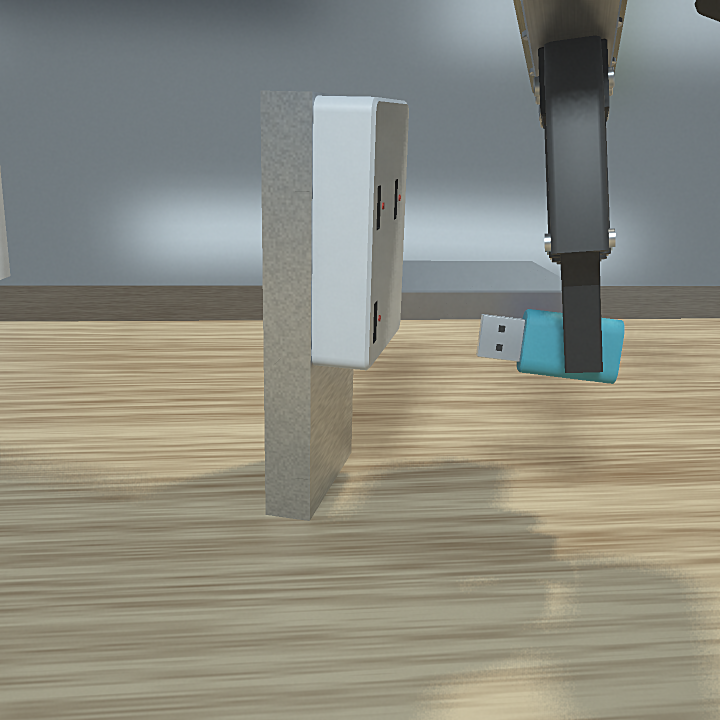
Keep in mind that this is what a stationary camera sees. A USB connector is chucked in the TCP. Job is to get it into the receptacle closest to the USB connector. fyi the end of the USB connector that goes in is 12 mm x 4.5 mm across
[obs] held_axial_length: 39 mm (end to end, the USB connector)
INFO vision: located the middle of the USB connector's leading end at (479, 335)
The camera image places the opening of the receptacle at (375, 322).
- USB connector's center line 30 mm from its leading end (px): (585, 348)
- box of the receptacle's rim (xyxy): [372, 300, 377, 344]
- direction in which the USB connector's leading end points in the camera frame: [-0.99, -0.12, 0.04]
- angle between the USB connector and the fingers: 100°
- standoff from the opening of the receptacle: 30 mm
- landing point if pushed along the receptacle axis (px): (374, 326)

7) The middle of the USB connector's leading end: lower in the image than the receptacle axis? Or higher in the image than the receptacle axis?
lower

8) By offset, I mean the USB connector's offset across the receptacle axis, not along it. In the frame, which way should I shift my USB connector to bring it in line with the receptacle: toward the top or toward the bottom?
top

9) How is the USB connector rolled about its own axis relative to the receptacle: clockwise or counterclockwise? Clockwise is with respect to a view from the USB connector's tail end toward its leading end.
clockwise

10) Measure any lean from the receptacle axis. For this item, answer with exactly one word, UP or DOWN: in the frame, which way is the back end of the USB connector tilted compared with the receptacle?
DOWN

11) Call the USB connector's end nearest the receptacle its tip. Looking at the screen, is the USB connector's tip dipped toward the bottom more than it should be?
No

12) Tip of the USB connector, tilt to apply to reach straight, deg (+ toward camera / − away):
-10°

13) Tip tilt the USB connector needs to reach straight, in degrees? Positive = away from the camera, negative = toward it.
+10°
